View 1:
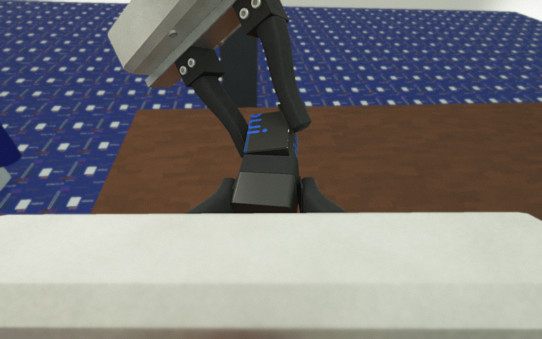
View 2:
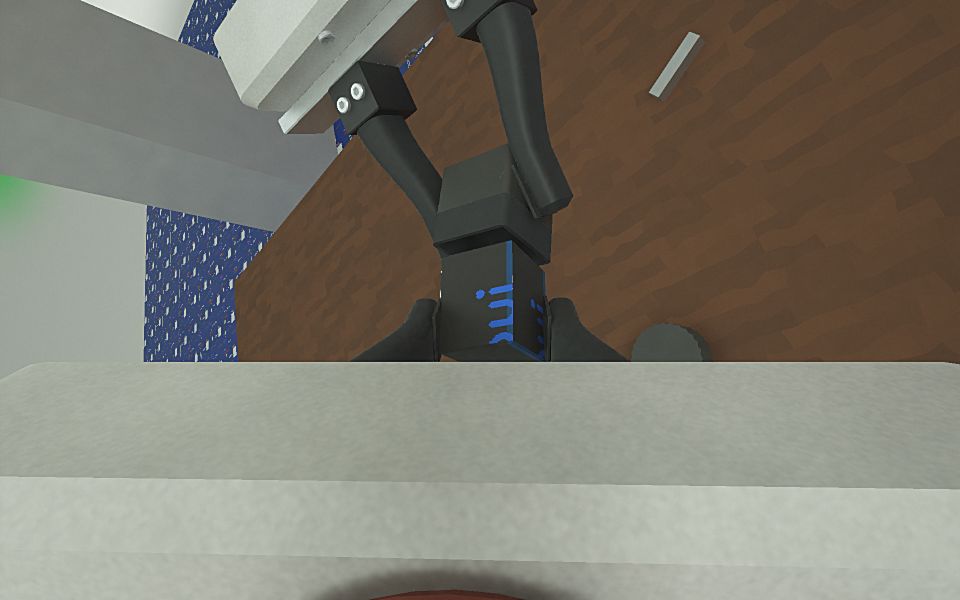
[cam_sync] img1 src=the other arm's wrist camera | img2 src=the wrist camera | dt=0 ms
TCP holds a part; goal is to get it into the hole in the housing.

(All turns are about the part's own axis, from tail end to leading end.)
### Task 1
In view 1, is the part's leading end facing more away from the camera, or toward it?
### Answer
Toward

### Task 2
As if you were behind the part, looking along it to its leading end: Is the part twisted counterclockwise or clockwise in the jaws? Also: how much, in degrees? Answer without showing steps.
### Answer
Counterclockwise, 26.4°

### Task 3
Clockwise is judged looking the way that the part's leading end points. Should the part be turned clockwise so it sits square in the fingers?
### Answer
Yes
